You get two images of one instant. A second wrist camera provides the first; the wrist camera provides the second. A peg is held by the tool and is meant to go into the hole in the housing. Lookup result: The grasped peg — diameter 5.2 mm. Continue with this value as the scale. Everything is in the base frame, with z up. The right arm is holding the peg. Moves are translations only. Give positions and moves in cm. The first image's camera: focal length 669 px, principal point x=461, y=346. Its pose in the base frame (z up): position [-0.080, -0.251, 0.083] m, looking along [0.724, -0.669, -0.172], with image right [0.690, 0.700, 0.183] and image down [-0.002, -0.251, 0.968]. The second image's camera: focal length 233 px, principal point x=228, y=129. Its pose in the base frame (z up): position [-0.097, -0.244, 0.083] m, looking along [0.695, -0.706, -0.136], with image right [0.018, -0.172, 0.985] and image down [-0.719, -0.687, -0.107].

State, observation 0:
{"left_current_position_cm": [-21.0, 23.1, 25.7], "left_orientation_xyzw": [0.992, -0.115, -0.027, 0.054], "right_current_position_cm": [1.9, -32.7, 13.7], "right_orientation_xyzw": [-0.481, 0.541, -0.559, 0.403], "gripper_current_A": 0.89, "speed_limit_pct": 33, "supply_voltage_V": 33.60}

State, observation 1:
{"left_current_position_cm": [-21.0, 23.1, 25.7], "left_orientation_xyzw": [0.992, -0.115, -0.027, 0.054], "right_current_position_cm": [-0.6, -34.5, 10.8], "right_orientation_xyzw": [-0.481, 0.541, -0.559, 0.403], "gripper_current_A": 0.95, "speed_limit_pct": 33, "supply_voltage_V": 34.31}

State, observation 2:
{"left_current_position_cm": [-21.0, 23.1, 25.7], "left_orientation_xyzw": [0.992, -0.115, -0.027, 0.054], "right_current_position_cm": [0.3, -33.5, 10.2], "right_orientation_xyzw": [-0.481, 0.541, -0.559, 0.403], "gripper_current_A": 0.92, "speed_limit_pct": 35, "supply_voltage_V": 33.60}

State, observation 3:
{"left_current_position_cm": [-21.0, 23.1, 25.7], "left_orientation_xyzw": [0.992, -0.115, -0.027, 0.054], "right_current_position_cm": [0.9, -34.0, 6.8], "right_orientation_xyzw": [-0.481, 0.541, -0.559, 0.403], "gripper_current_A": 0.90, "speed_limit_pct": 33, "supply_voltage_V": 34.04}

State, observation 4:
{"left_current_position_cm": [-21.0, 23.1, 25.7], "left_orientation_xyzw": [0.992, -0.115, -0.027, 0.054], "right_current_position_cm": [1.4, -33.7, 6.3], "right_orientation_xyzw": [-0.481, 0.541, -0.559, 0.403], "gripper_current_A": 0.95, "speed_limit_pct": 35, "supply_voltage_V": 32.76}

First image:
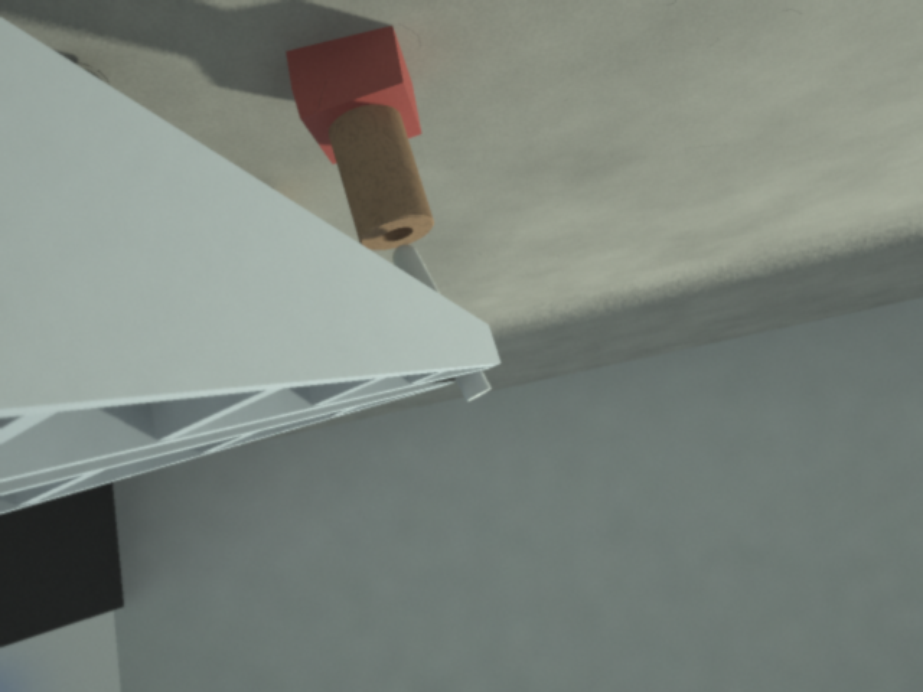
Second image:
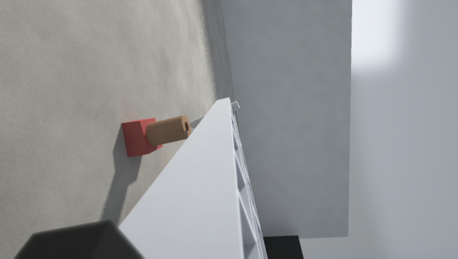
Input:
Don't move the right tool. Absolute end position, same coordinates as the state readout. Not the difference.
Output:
[1.4, -33.7, 6.3]
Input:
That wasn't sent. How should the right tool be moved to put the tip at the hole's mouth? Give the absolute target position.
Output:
[1.4, -33.7, 6.0]
